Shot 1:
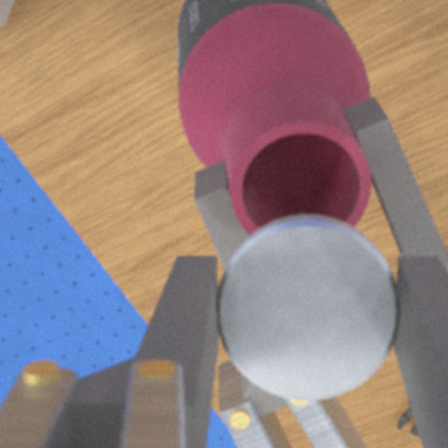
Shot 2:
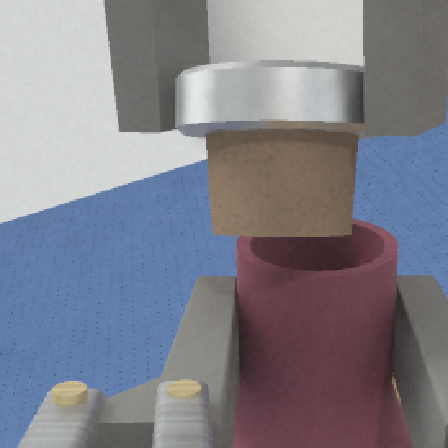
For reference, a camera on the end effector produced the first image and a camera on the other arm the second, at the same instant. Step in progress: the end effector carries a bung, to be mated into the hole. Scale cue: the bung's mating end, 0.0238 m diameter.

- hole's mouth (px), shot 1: (301, 189)
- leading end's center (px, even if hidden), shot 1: (306, 285)
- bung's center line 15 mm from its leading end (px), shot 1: (307, 300)
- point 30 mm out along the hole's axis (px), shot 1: (321, 257)
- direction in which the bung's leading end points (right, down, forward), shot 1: [0.04, -0.16, 0.99]
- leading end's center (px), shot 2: (281, 234)
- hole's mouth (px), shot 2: (317, 243)
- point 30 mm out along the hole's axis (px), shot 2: (319, 76)
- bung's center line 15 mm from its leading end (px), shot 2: (282, 139)
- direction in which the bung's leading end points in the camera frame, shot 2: [0.00, 1.00, 0.08]
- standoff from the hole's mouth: 8 mm
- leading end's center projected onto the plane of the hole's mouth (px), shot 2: (281, 282)
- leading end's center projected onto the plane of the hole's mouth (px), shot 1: (301, 265)

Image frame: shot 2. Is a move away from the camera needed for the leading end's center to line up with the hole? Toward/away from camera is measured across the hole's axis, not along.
yes

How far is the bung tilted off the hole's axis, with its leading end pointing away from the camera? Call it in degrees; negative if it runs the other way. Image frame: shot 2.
-19

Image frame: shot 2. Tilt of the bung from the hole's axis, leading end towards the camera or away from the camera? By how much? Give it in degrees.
19 degrees towards

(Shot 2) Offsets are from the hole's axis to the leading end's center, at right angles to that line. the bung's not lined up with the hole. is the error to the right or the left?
to the left

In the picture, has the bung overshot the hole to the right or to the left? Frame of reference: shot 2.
It has overshot to the left.

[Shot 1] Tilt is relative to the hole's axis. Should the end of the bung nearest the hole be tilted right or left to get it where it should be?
left
